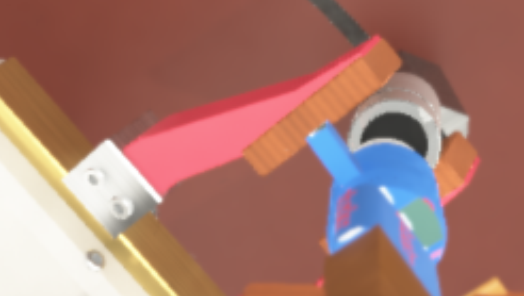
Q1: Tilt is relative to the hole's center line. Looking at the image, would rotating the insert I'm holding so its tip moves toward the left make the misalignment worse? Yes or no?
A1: Yes

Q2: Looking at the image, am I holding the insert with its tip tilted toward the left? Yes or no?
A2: Yes

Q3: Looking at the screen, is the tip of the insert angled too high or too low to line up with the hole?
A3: Too high

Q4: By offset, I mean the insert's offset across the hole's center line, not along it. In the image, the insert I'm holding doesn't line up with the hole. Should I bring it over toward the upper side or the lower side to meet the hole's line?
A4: lower

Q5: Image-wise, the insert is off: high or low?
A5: High
